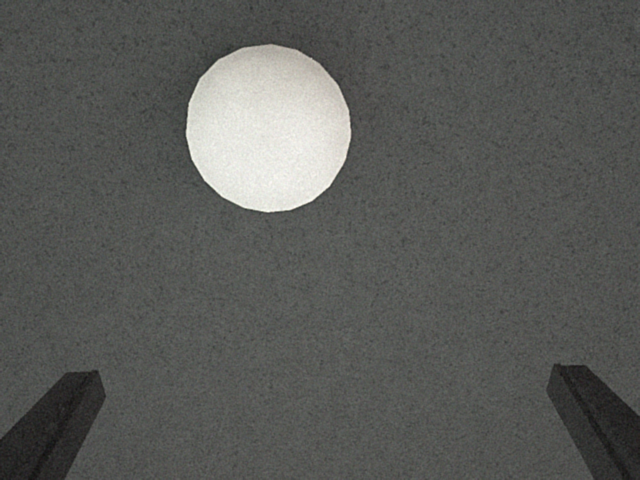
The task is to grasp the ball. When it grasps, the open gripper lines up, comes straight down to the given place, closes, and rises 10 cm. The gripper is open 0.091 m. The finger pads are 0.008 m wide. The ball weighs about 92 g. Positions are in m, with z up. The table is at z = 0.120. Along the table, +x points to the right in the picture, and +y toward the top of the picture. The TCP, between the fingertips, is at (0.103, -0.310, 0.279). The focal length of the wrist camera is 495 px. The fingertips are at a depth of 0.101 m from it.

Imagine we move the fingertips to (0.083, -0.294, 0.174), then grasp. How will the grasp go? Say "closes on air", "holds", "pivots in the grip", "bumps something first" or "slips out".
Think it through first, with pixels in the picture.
Open fingertips: (149, 149) and (390, 145)
Their height above the table: 0.054 m
Way in: clear.
The fingers overlap it by 0.013 m from their tips.
They meet a corner or a slope.
That's too steep for friction to hold.
Answer: slips out

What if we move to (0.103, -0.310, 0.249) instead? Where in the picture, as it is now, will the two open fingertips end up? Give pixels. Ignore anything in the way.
(147, 298) and (501, 293)

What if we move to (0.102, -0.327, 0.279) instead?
(113, 438) and (527, 433)

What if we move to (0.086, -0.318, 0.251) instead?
(83, 328) and (431, 323)

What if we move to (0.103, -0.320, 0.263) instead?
(136, 365) and (513, 360)
